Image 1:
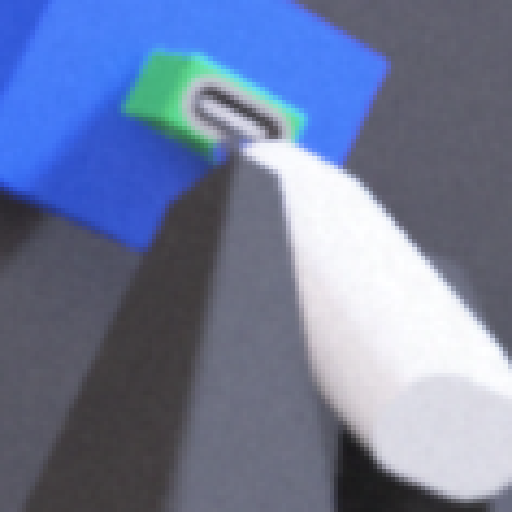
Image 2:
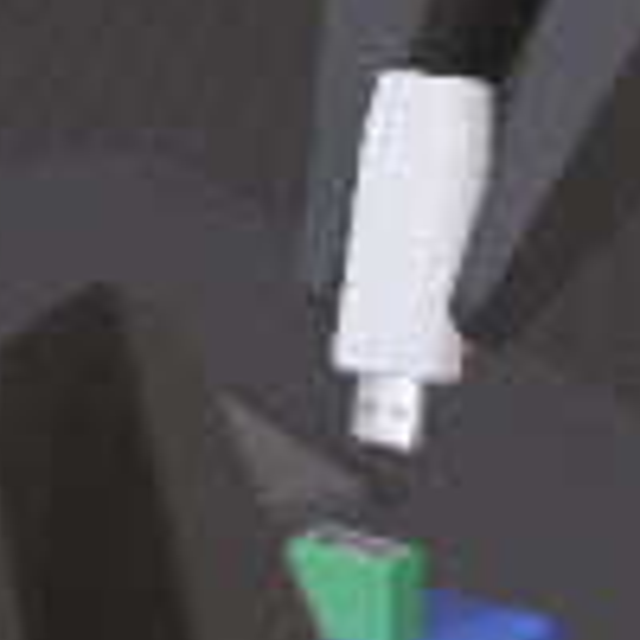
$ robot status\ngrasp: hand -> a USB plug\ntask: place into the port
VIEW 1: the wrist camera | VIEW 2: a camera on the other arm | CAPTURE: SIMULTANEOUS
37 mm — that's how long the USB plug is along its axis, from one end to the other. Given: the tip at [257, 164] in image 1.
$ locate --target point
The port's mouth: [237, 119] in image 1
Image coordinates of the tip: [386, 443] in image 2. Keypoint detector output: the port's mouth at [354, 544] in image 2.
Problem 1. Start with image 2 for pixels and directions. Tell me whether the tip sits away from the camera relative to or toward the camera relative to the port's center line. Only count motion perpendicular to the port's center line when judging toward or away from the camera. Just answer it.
Away

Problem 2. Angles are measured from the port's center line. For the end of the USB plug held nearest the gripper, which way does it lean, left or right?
right

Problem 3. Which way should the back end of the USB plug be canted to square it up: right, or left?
It should be canted left.

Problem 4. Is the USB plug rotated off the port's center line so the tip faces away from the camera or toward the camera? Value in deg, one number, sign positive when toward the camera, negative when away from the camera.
18

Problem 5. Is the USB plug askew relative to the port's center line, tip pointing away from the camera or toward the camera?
Toward
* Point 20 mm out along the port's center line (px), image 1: [355, 144]
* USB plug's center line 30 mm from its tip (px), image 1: [411, 372]
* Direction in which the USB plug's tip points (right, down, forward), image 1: [-0.36, -0.45, 0.82]
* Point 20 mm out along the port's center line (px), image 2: [356, 356]
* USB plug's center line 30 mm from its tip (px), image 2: [426, 147]
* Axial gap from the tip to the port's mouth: 10.0 mm
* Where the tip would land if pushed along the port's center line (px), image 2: [385, 535]
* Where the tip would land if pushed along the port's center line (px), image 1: [205, 151]
